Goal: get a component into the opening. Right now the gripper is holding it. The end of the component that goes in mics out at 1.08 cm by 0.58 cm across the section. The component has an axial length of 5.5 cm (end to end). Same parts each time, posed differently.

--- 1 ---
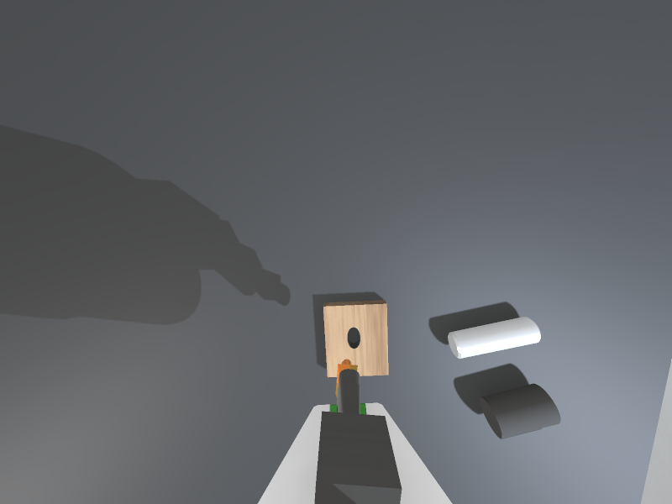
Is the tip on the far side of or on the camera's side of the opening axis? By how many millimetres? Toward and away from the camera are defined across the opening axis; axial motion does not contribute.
Far side, 1 mm

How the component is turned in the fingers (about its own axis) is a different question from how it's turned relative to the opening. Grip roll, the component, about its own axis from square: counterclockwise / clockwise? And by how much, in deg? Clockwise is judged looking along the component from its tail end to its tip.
Clockwise, 7 deg

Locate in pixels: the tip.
(346, 370)

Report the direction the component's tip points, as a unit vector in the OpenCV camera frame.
[0.01, -0.14, 0.99]

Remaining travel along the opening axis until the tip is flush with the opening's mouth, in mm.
25 mm

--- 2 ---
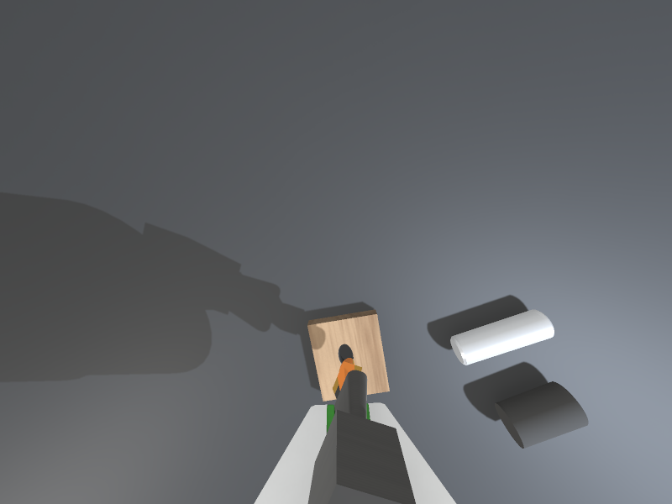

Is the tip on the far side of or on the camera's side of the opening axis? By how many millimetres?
Camera's side, 2 mm

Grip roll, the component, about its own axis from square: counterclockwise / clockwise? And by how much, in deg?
Clockwise, 23 deg

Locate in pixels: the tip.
(346, 368)

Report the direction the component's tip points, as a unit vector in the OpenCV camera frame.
[0.01, -0.18, 0.98]

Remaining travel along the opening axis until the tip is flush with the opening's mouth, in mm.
12 mm

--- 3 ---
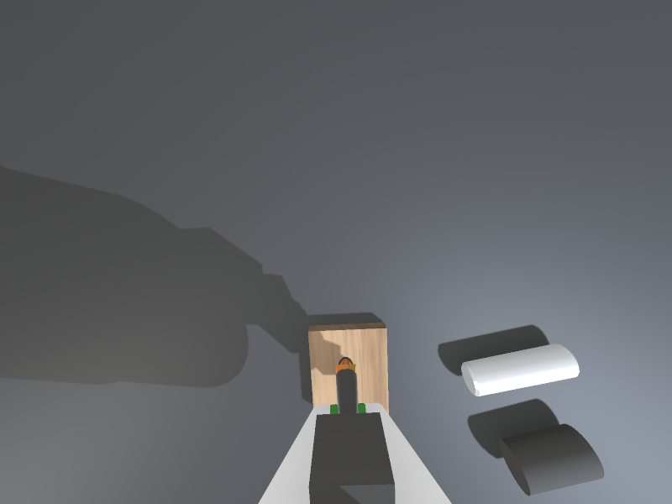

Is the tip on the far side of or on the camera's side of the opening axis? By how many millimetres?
0 mm

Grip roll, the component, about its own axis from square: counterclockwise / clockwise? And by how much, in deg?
0 deg

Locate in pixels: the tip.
(346, 370)

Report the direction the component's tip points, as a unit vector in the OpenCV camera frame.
[0.01, -0.14, 0.99]

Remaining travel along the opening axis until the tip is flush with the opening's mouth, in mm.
0 mm

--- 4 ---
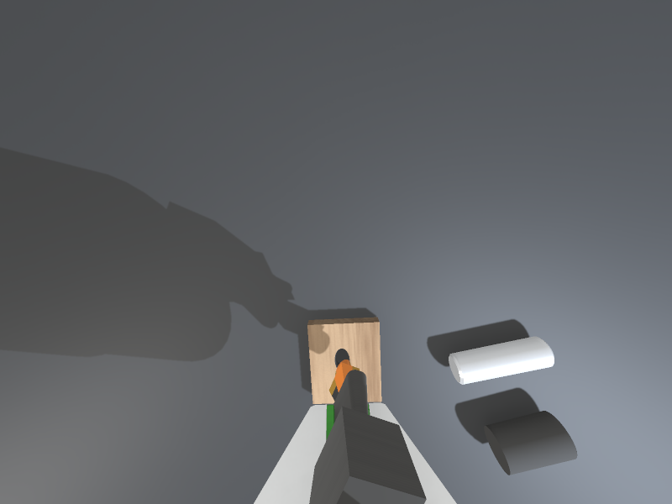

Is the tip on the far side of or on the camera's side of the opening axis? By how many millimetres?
Camera's side, 2 mm

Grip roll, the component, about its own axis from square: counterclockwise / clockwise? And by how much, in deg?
Clockwise, 25 deg

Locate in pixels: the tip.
(342, 370)

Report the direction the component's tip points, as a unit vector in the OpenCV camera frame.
[-0.06, -0.14, 0.99]

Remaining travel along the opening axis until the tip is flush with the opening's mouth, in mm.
9 mm

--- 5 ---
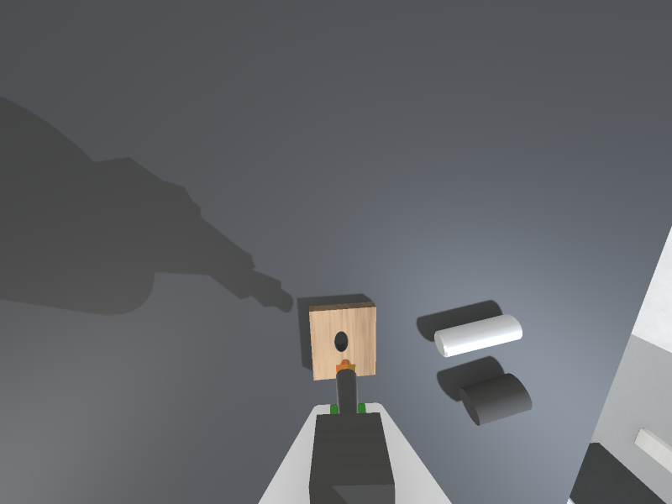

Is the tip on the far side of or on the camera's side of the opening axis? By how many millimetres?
0 mm

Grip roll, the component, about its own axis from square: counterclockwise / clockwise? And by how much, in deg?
0 deg

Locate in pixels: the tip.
(346, 370)

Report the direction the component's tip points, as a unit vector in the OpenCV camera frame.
[0.01, -0.14, 0.99]

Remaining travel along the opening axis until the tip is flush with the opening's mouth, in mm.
20 mm

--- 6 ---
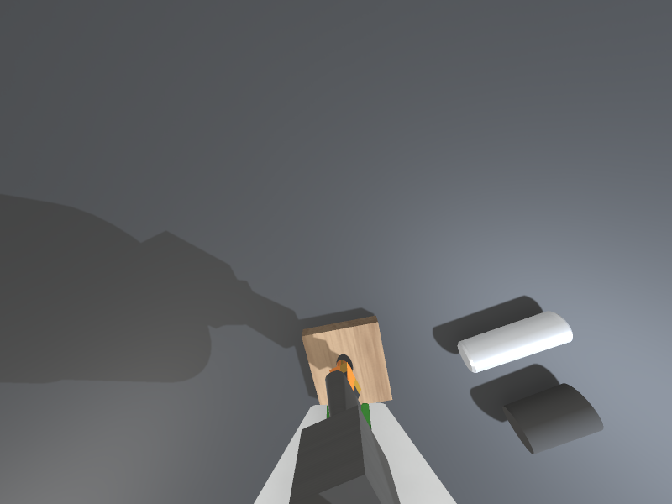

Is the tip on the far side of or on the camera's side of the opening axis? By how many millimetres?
0 mm

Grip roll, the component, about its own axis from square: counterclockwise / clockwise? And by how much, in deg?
Counterclockwise, 24 deg

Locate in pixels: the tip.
(344, 370)

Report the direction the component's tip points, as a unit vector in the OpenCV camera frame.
[0.01, -0.14, 0.99]

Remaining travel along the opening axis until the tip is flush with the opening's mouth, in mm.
3 mm

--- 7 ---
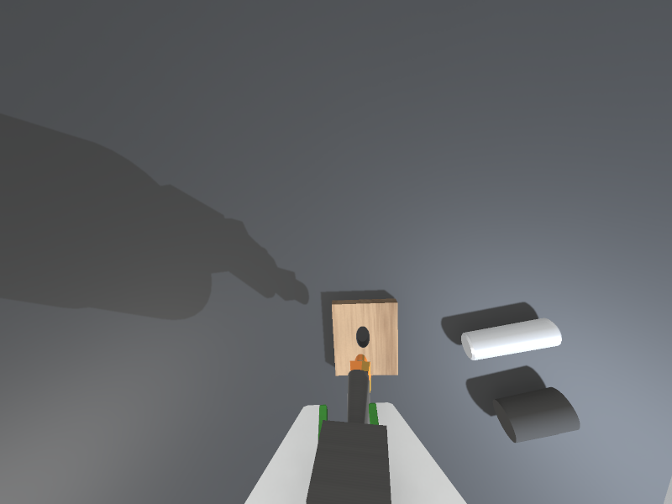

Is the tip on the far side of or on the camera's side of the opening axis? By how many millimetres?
0 mm

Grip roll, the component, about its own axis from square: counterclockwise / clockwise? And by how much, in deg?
0 deg

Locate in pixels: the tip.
(361, 364)

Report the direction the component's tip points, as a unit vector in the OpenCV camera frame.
[0.14, -0.26, 0.95]

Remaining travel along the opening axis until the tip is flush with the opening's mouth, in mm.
22 mm

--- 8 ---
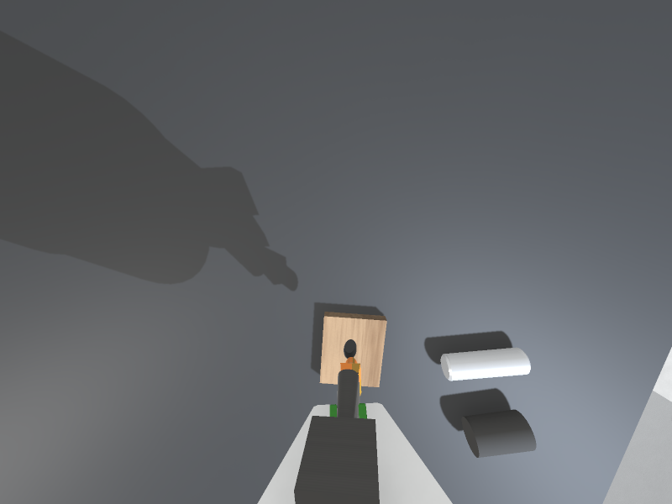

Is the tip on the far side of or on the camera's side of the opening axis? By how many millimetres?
Camera's side, 8 mm

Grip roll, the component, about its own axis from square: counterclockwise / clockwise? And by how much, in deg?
0 deg

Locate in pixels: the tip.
(351, 367)

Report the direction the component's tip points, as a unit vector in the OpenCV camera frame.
[0.12, -0.19, 0.97]

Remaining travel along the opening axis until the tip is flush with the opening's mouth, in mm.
26 mm
